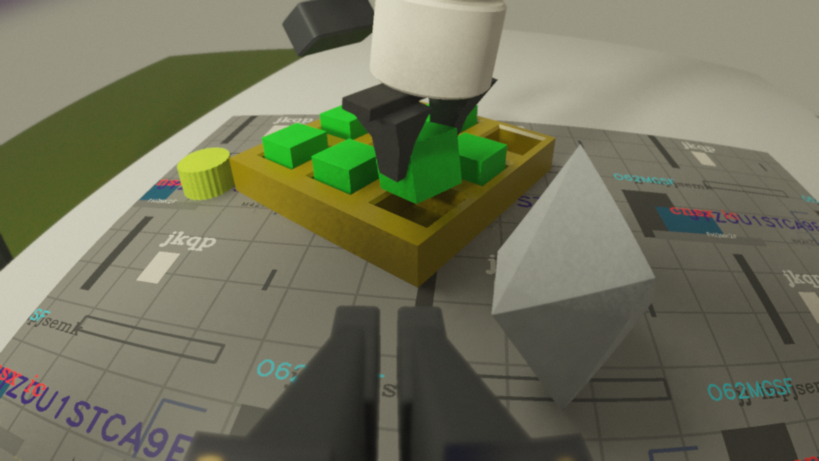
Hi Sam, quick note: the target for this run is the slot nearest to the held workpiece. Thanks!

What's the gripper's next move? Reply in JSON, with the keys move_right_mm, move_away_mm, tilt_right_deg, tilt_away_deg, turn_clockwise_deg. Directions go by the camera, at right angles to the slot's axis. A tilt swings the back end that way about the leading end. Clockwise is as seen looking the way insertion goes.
{"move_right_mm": -0.6, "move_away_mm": -5.9, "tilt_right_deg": 7, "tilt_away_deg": -5, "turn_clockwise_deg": -13}

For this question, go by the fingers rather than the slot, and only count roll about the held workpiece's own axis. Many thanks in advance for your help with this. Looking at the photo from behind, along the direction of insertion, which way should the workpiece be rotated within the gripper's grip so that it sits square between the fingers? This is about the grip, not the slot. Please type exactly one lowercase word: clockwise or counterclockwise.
counterclockwise

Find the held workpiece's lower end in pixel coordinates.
(420, 185)

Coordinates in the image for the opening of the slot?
(419, 198)

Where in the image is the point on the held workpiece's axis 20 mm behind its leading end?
(416, 151)

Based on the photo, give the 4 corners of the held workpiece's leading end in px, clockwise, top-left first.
(380, 188), (424, 170), (461, 183), (416, 204)

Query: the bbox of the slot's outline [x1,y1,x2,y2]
[373, 177, 465, 225]

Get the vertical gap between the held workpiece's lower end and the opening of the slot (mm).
4.7 mm

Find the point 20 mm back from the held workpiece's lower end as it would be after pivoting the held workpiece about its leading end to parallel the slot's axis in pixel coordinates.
(420, 152)

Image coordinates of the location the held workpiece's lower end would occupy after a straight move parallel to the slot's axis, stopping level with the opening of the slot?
(420, 193)
